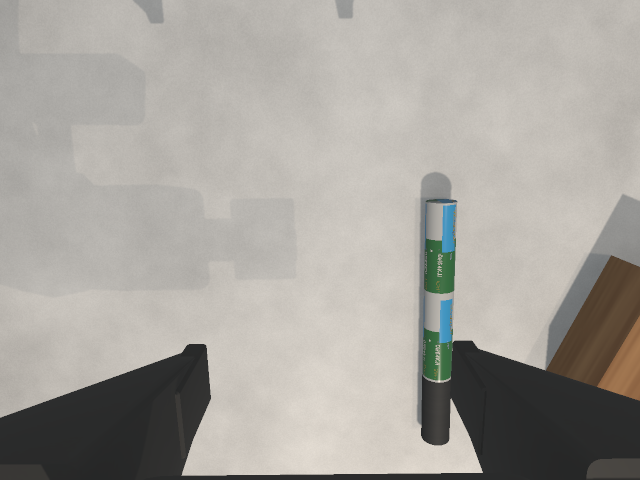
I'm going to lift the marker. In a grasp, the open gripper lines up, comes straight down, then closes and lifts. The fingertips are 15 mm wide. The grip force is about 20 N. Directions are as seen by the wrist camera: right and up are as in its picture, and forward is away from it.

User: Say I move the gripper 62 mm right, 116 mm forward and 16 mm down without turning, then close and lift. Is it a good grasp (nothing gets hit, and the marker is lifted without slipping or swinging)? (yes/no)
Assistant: no

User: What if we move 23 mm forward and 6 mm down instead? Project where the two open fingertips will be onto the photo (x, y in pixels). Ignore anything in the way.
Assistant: (226, 369) and (430, 366)

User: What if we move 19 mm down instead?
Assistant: (209, 437) and (450, 435)

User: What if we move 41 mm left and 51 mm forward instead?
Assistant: (138, 334) and (310, 331)

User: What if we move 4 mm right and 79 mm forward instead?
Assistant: (260, 321) and (408, 319)
